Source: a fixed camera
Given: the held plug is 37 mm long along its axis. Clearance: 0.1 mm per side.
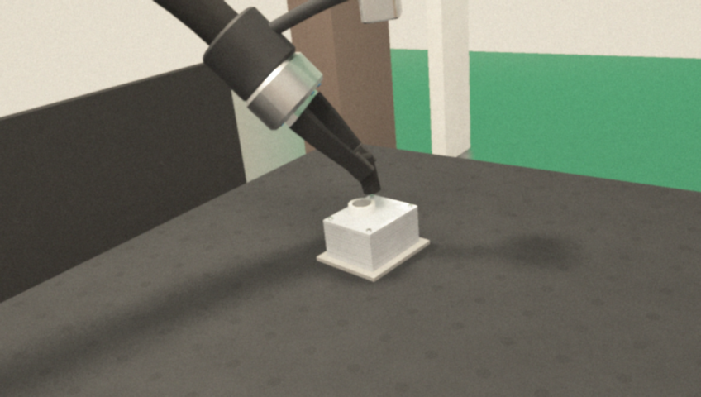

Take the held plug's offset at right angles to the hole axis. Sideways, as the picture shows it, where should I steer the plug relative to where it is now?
Further left
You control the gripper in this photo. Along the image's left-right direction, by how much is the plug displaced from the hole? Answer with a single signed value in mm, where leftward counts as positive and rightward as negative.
-12.1 mm
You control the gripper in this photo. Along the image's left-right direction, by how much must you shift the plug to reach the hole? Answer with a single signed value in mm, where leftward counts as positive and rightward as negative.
+12.1 mm
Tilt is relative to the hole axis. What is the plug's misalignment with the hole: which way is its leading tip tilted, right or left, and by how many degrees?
Right, 11 degrees
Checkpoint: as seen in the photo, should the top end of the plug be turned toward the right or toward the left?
right
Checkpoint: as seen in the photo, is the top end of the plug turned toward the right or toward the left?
left
